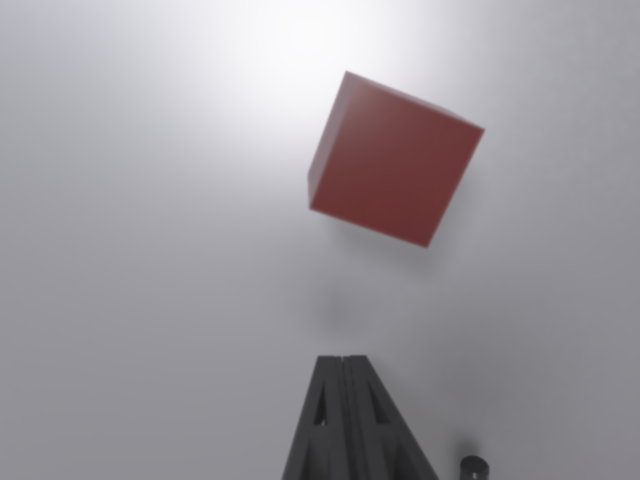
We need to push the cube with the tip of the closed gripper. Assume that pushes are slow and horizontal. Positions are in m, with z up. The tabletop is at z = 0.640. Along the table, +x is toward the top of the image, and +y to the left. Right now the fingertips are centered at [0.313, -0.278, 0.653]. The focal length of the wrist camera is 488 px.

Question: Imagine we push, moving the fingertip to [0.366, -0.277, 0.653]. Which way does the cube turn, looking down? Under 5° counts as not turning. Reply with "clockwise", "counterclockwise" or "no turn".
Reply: clockwise

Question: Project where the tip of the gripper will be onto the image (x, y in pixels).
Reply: [339, 171]

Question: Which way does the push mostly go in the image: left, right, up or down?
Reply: up

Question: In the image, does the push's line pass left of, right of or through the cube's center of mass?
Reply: Left of it

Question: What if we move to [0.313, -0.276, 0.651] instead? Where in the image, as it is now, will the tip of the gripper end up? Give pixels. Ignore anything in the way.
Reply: [333, 366]
